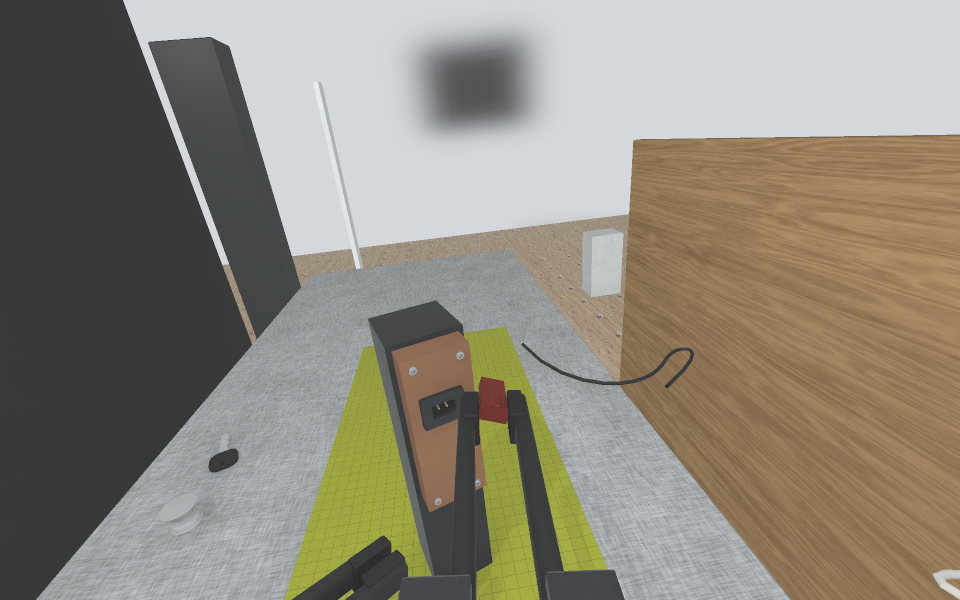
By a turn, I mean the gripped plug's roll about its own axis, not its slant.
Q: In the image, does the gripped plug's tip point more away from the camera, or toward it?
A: away
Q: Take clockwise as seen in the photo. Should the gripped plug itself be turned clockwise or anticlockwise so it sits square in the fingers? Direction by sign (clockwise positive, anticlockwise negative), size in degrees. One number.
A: -15
